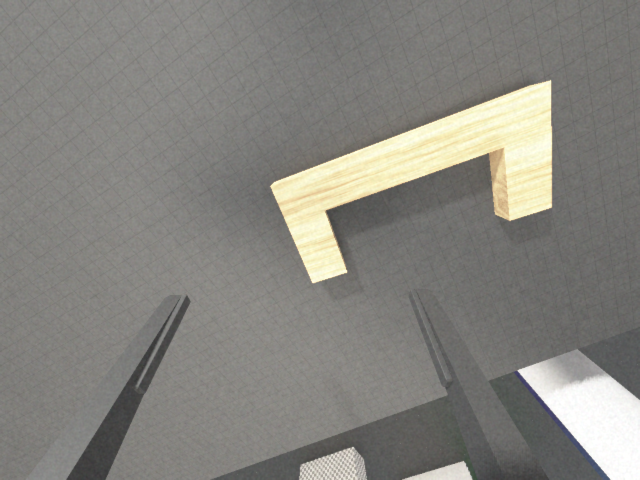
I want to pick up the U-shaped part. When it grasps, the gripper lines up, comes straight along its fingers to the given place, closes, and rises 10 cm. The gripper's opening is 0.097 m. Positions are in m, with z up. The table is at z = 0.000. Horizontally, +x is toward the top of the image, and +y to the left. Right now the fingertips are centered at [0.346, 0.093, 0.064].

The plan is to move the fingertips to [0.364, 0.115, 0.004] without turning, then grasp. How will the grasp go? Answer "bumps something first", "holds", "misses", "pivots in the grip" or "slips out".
holds

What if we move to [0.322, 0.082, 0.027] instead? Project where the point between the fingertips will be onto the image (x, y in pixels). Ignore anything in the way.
[322, 292]

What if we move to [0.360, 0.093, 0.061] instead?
[298, 264]
